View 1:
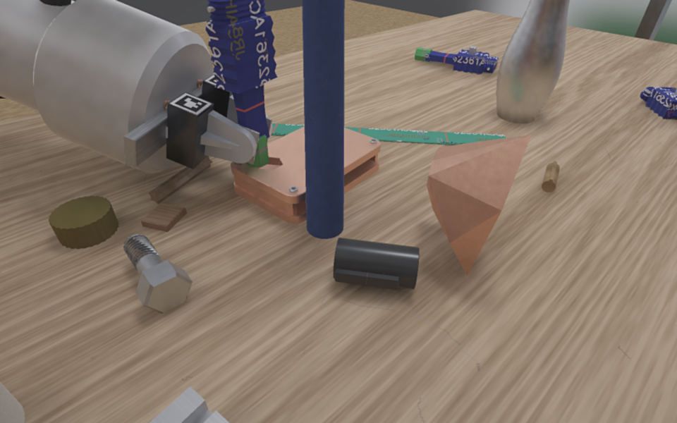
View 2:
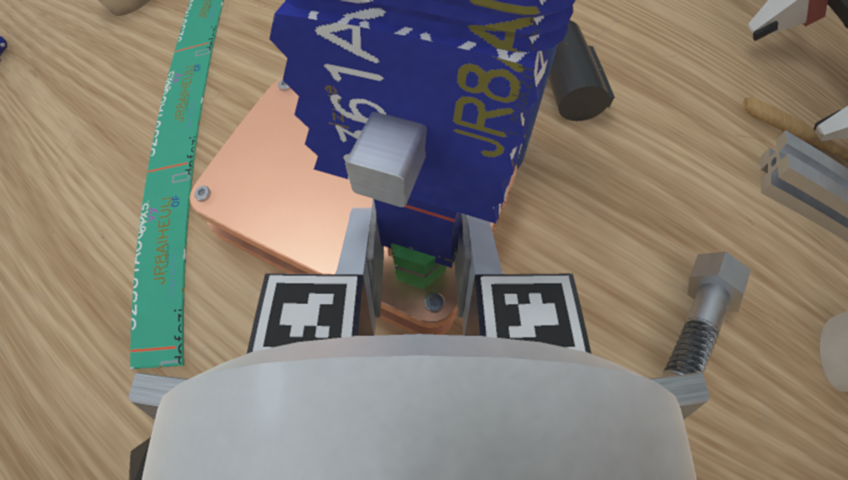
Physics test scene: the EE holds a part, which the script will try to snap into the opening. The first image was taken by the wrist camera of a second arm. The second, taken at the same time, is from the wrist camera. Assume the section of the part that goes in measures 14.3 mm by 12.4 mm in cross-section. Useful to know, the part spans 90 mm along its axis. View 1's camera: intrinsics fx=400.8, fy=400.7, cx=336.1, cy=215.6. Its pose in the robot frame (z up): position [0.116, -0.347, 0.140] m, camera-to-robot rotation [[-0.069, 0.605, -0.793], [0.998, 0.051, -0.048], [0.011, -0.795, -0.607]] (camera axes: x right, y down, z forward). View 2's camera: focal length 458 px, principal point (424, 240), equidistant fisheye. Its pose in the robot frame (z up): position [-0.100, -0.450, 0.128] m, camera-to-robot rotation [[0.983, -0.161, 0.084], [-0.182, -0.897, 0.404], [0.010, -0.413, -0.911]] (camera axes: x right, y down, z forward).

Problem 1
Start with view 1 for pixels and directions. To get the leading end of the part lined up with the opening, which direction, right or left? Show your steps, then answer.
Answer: Lower end at (257, 162), opening at (269, 163)
Gap along the axis ≈ 0.2 mm
Pushed straight in, it lands at (257, 162)
Its miss has a component of 11.8 px left
Scale that way ≈ 1.69 px/mm
Offset = 11.8 / 1.69 = 7.0 mm
So: Right
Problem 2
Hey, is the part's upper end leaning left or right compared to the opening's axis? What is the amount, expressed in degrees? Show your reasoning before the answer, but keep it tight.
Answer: Lower end at (257, 162)
50 mm back along its center line: (247, 78)
If it were straight, that would be at (247, 78)
The difference has a component of 0.0 px right
At about 1.94 px/mm, that's 0.0 / 1.94 = 0.0 mm
Its upper end leans asin(0.0 / 50) = 0° that way
So: 0°
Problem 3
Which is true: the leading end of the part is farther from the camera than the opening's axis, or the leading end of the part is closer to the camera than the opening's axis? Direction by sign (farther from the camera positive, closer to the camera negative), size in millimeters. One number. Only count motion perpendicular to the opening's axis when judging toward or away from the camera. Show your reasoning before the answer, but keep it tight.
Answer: View 1: lower end at (257, 162), opening at (269, 163)
View 2: lower end at (418, 263), opening at (415, 238)
Let g be the gap along the axis, d the offset away from view 1's camera, and s the offset to the right in view 1
s ≈ -7.0 mm
In view 1 it looks 1.2 mm out along the axis: 0.87 g + 0.49 d + 0.01 s = 1.2
In view 2 it looks 0.8 mm across the axis (right is positive): -0.91 d - 0.42 s = 0.8
Solving: g = 0.1 mm, d = 2.4 mm
So: 2.4
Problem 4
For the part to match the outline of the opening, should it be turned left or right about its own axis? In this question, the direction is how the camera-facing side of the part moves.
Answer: Left
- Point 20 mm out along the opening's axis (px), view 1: (266, 132)
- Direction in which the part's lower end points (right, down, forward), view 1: [-0.01, 0.79, 0.61]
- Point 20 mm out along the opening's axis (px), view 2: (414, 200)
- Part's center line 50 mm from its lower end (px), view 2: (418, 147)
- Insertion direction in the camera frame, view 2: [-0.01, 0.41, 0.91]
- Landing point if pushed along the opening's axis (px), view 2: (418, 264)
